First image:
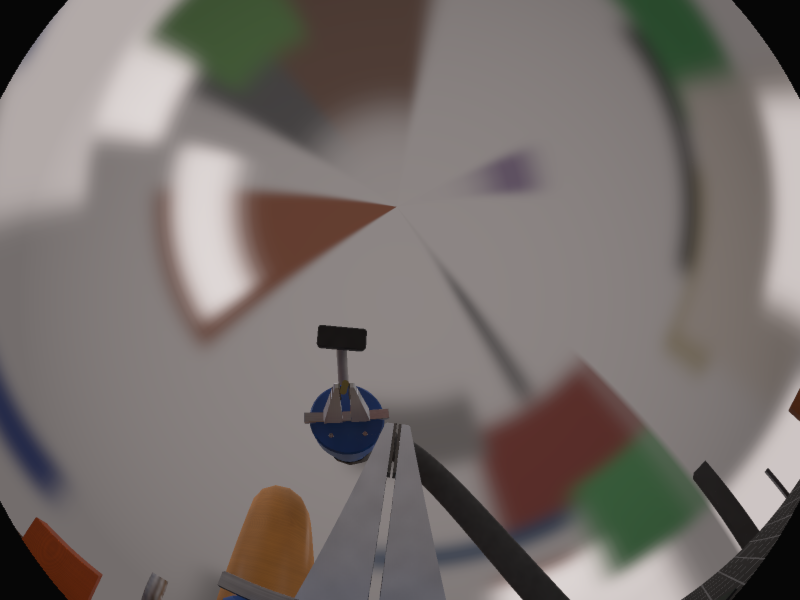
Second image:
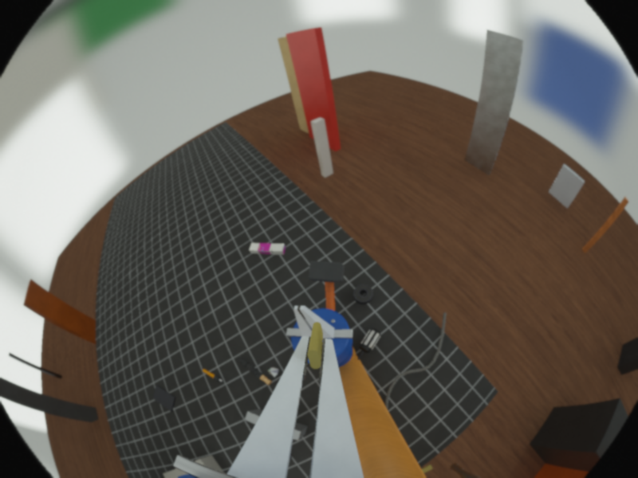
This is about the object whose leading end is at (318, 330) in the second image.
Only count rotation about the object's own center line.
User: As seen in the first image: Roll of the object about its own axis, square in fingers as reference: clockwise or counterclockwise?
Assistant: Clockwise
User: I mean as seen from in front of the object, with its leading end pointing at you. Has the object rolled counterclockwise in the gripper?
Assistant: No
